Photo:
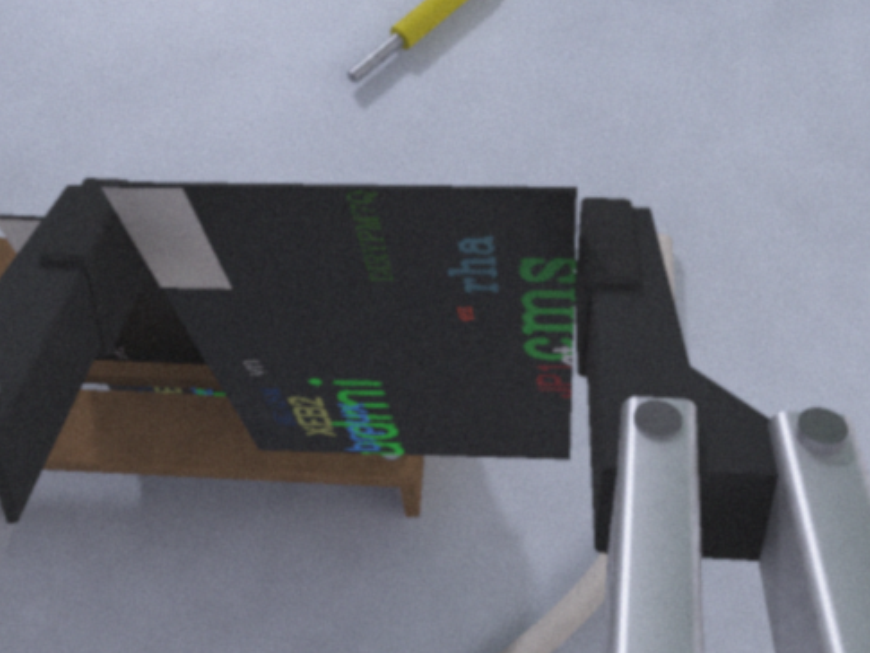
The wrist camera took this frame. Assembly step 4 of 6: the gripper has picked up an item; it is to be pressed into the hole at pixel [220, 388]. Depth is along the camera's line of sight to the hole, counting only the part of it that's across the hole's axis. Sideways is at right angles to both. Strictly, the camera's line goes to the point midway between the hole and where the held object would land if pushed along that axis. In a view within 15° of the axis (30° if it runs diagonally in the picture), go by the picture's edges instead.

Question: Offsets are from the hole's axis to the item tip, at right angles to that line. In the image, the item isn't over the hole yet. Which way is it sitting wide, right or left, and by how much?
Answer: Right, 28.7 mm
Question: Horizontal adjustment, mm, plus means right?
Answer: -28.7 mm
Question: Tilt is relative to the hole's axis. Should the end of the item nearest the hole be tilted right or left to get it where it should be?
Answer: left
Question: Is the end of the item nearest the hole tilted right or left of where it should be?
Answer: right
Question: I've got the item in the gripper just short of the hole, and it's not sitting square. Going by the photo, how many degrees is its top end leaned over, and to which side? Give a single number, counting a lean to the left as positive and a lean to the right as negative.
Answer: 2.5°
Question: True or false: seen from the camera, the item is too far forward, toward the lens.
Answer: True
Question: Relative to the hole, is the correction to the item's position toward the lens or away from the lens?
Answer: Away from the lens
